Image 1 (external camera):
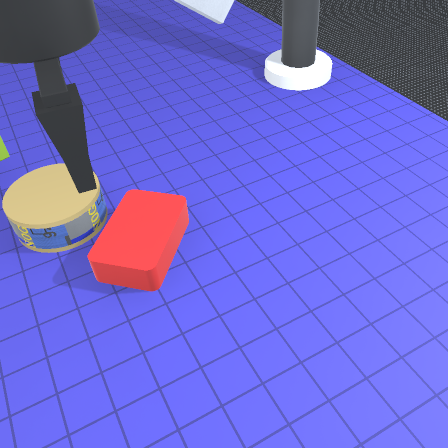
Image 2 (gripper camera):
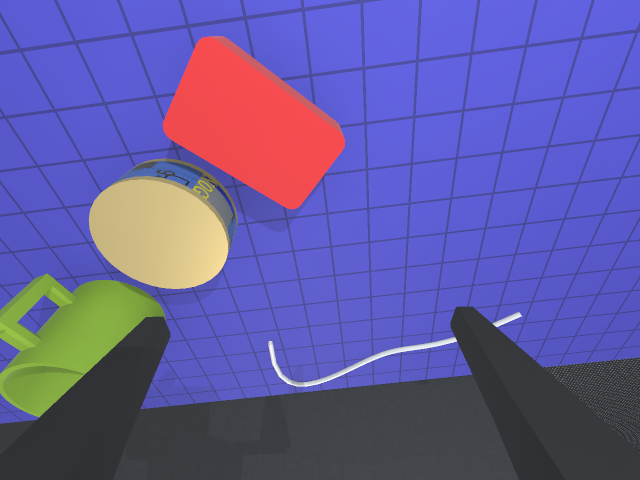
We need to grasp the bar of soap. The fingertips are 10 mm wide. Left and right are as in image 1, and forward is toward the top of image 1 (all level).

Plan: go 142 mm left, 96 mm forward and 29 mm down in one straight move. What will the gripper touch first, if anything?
Nothing
